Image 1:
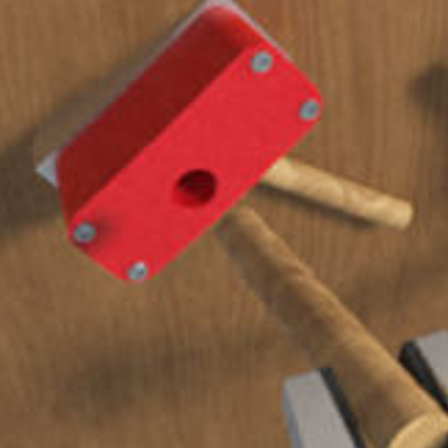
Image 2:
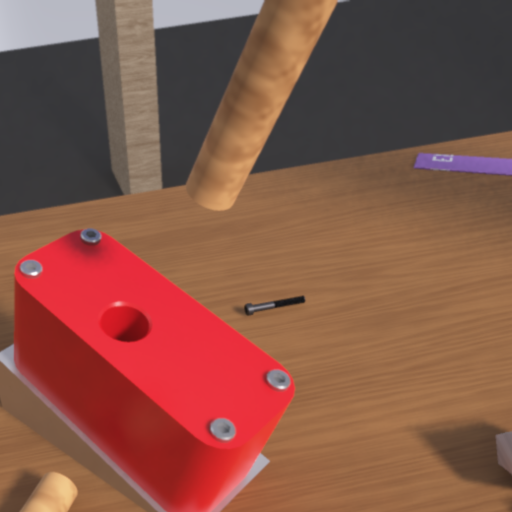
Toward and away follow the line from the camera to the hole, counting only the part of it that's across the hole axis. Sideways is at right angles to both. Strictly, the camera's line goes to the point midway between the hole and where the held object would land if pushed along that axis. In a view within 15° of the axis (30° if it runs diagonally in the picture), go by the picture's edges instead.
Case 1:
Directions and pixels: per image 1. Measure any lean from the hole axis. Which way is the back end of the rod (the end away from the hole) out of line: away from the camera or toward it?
Toward it
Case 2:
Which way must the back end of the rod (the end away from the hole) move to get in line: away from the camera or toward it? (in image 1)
Away from the camera
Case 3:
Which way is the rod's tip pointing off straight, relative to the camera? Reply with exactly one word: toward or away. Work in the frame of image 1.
away
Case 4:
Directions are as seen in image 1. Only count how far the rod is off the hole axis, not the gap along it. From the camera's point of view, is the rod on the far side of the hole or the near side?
The near side
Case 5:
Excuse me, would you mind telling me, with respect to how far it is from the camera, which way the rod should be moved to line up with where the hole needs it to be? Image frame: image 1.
Farther from the camera
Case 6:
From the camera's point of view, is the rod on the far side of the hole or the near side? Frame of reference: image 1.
The near side
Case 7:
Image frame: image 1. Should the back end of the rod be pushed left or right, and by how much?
Left, 5°
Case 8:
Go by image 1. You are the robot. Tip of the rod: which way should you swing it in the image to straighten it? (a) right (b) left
a
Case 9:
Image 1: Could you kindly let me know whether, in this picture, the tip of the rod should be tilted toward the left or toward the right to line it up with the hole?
The tip should be tilted toward the right.
